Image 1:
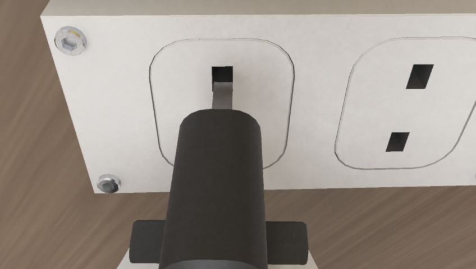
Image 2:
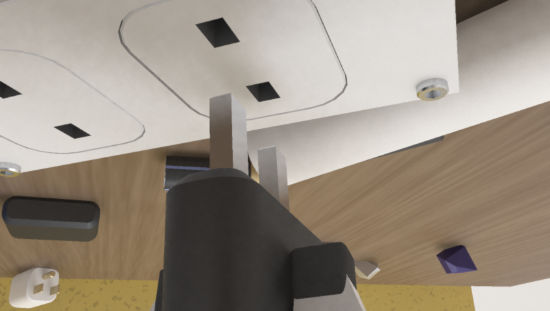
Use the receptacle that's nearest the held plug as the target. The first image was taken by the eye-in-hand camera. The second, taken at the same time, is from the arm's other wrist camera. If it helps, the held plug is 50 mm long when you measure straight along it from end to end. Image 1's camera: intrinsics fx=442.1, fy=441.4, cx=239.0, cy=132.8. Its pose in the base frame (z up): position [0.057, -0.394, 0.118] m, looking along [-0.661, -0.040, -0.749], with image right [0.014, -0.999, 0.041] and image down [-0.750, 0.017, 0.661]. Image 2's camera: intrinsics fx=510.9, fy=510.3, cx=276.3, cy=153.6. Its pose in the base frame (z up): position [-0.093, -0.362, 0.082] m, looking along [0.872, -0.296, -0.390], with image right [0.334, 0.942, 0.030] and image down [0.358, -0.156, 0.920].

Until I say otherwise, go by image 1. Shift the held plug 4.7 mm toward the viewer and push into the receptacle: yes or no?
No. That move goes the wrong way. Swing the held plug's back end 2° to the right, pivoting on its leading end. Move the held plug 4.7 mm away from the viewer. Then slide it straight in.
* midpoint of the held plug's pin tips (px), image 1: (224, 129)
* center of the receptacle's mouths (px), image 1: (222, 114)
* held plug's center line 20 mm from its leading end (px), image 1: (221, 197)
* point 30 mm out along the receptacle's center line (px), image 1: (224, 204)
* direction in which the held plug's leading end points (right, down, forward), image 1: [0.00, -0.68, 0.73]
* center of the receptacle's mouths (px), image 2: (243, 65)
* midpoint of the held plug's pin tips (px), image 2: (252, 129)
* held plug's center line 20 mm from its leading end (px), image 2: (256, 230)
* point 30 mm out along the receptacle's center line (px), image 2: (243, 216)
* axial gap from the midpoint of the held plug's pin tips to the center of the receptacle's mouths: 11.6 mm
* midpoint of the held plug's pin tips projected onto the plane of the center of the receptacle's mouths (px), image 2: (251, 77)
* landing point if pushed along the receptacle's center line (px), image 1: (223, 100)
